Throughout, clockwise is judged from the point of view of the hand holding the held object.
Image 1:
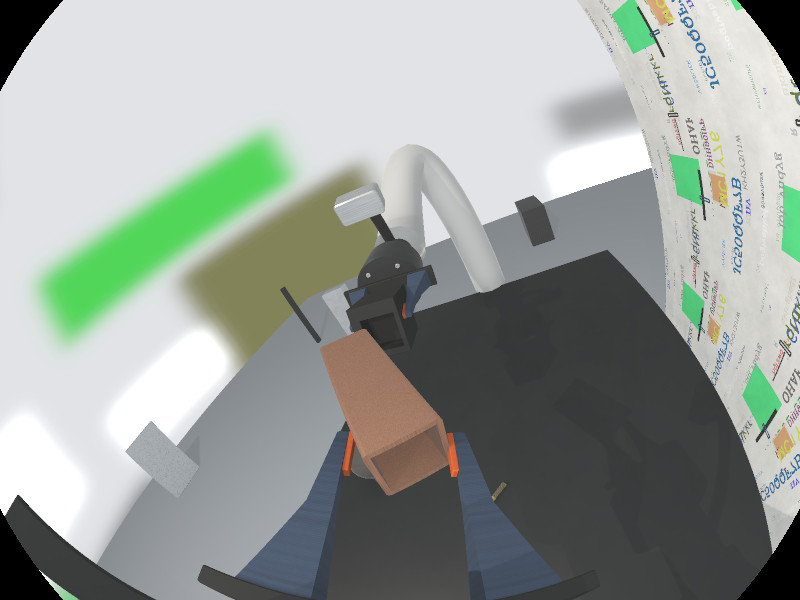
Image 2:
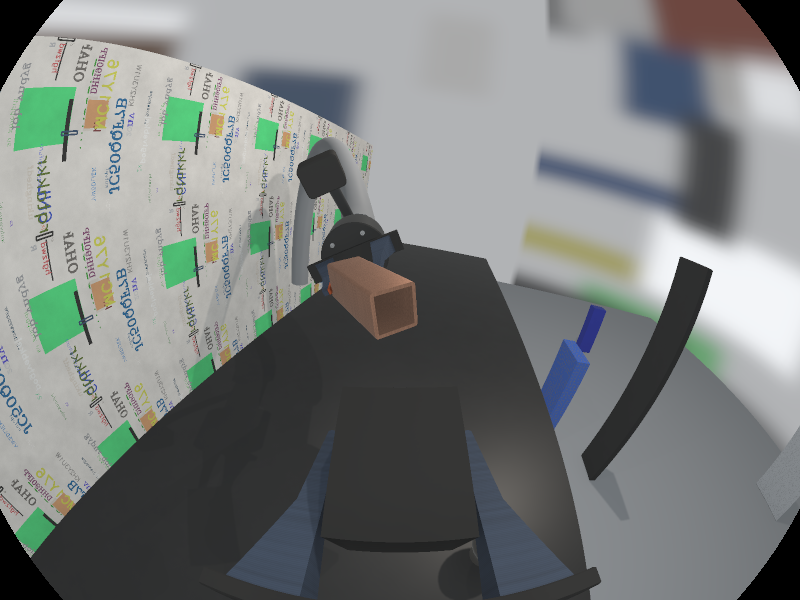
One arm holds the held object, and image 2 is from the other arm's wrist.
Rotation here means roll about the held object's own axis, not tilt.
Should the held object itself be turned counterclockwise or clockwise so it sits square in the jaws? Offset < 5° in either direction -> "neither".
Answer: clockwise
